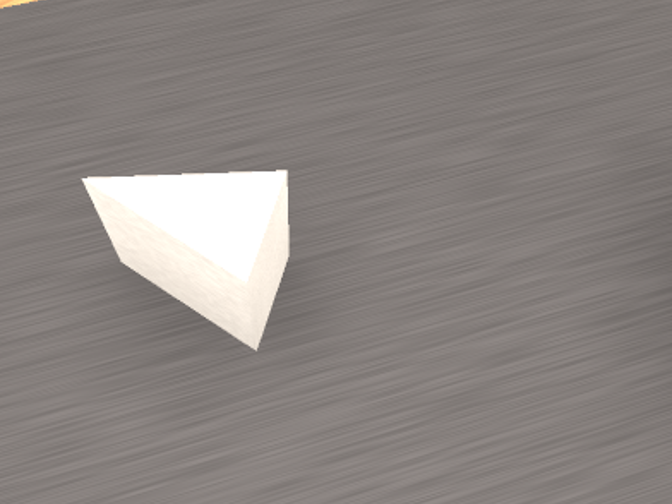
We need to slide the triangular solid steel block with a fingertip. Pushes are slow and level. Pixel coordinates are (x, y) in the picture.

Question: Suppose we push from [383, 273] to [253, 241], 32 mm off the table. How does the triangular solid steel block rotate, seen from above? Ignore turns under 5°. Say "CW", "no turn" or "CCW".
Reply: no turn

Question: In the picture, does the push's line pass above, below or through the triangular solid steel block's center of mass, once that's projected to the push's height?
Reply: Through it
